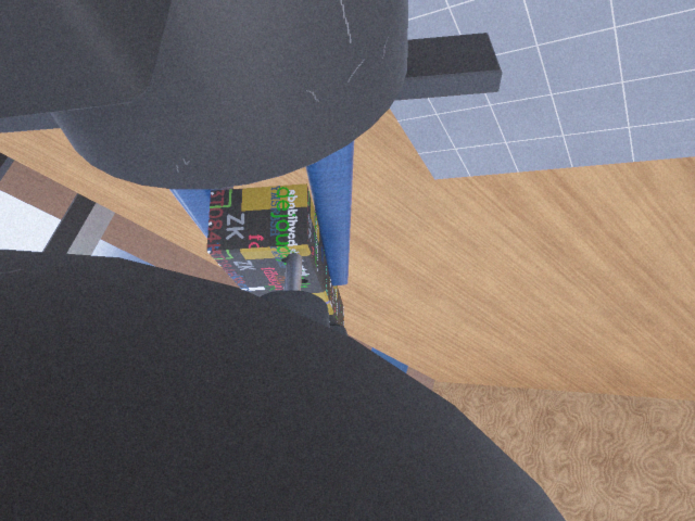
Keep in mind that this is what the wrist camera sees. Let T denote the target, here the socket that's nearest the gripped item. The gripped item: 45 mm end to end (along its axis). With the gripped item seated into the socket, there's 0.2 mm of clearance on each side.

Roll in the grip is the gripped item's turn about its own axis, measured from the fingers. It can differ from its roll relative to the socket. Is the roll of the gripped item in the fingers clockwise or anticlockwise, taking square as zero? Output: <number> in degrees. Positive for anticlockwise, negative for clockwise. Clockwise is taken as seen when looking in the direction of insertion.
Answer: -3.0
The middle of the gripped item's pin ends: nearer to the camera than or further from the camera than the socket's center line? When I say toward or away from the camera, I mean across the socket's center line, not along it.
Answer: nearer
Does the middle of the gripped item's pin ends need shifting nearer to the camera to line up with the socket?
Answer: no
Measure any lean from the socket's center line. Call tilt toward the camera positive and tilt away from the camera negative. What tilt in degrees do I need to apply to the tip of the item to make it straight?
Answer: +17.0°
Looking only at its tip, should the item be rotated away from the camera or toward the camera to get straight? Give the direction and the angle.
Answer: Toward the camera, 17.0°
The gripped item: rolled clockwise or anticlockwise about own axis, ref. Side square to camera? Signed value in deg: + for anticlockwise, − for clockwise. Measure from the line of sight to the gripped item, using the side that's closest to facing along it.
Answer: +7.2
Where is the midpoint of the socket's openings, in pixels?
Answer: (295, 271)
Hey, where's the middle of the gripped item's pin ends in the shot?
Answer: (297, 277)
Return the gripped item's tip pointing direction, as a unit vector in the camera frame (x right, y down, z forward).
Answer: [-0.01, -0.79, 0.62]
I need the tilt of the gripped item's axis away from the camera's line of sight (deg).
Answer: 54.0°
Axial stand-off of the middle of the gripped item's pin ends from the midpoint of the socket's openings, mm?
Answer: 3 mm
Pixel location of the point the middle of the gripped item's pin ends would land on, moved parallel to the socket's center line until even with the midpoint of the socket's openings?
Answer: (297, 265)
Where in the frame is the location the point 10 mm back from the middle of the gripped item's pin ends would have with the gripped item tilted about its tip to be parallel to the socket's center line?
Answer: (297, 310)
